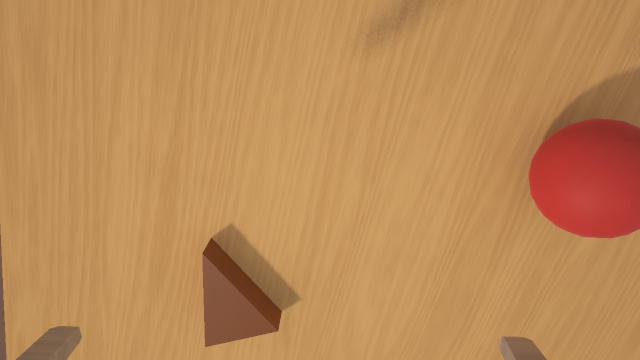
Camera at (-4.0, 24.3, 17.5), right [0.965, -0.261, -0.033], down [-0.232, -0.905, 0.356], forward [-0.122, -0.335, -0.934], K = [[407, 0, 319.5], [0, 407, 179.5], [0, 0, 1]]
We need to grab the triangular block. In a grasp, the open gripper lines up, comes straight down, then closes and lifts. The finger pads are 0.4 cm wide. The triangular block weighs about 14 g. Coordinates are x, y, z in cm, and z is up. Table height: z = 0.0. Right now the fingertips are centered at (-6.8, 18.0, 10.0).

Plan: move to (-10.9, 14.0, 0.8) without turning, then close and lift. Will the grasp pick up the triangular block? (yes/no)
yes

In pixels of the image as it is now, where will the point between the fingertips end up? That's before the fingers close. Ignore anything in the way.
(249, 280)

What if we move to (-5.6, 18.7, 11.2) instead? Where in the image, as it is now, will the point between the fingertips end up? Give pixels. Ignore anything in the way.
(328, 342)

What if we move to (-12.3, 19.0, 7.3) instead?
(113, 280)

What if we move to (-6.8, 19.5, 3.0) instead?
(295, 174)

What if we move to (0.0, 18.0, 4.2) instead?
(491, 180)
